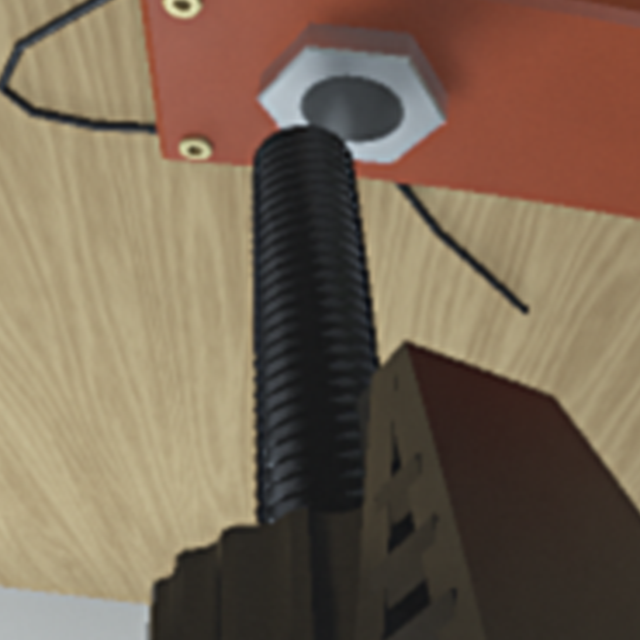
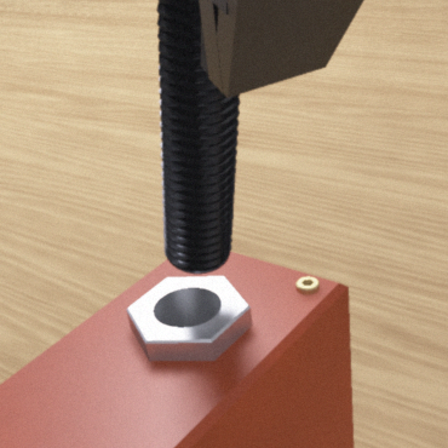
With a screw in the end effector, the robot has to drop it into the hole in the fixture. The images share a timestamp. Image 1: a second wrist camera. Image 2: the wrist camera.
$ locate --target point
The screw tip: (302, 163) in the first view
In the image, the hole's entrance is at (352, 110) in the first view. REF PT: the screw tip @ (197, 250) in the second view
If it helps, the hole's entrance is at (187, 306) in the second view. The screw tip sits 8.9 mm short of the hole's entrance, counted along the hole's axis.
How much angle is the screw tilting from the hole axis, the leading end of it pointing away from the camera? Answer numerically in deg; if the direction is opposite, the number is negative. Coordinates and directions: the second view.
17
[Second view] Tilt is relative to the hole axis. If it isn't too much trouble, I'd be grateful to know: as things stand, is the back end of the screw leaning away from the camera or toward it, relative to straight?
Toward
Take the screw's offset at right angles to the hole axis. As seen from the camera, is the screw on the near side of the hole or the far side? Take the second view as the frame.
far
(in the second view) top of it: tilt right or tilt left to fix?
left
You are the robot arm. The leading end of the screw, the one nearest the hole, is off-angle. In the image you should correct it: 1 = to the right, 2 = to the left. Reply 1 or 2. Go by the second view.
1
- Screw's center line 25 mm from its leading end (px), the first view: (313, 316)
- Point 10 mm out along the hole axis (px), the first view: (345, 175)
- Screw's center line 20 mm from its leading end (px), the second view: (198, 163)
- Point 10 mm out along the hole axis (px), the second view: (179, 259)
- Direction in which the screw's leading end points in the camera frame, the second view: [-0.01, 0.68, 0.74]
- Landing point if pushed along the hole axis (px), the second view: (204, 292)
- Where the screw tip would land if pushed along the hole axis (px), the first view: (309, 106)
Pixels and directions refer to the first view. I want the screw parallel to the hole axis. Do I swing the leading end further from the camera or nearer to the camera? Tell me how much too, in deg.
16° nearer
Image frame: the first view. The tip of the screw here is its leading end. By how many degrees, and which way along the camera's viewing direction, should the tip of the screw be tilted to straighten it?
16° toward the camera
